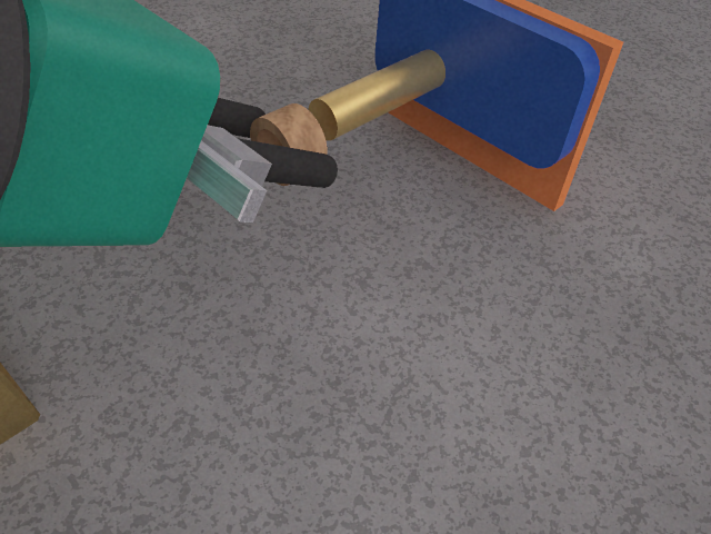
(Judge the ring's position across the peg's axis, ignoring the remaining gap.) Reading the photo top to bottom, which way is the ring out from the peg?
Toward the bottom
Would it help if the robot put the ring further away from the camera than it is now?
No
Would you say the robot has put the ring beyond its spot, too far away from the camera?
Yes
